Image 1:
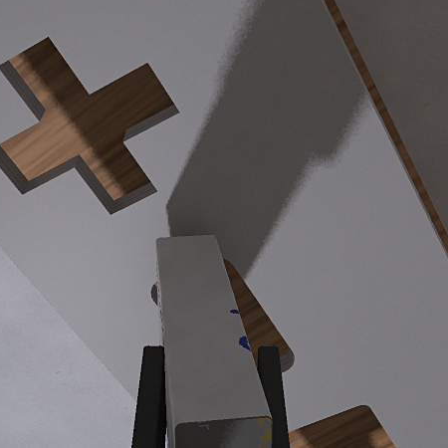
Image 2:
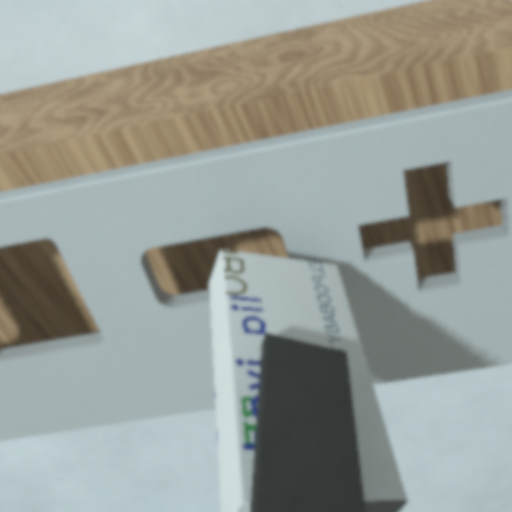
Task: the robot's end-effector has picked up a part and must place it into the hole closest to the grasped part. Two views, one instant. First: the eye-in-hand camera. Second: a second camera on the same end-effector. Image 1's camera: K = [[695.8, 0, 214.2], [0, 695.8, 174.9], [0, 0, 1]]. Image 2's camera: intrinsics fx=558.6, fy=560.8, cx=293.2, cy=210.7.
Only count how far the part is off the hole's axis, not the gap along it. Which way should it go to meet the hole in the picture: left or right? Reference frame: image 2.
Left
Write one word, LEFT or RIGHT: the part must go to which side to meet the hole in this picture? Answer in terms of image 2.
LEFT
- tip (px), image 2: (274, 274)
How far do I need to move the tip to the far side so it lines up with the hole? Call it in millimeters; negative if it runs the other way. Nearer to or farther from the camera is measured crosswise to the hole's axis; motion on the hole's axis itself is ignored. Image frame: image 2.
5.3
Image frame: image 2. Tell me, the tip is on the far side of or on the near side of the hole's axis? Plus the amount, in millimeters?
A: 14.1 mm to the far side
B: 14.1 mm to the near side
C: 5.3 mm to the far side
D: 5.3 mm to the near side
D
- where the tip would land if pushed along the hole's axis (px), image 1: (188, 280)
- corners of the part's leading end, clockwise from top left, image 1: (155, 237), (216, 234), (217, 363), (160, 367)
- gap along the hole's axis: 6.7 mm
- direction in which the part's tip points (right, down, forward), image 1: [-0.12, -0.31, 0.94]
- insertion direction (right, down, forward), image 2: [0.00, -0.50, 0.87]
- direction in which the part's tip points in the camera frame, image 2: [-0.15, -0.63, 0.76]
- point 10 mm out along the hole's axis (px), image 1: (225, 362)
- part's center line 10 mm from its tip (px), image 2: (280, 308)
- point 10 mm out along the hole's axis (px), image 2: (212, 295)
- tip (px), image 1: (187, 302)
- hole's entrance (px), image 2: (217, 269)
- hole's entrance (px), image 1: (225, 327)
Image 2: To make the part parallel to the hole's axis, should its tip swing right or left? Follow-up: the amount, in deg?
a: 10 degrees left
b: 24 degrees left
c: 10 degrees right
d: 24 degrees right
c
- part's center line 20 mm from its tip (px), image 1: (197, 362)
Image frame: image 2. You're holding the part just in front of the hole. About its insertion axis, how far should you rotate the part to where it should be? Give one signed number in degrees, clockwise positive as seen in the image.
-30°
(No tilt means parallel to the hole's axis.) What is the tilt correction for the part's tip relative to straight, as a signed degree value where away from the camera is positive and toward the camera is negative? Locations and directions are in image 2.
+9°
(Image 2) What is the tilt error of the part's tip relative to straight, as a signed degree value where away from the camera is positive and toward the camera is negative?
-9°
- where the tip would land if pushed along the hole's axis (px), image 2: (275, 257)
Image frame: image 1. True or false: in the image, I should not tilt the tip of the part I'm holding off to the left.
True
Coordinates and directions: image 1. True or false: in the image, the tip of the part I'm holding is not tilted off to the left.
False
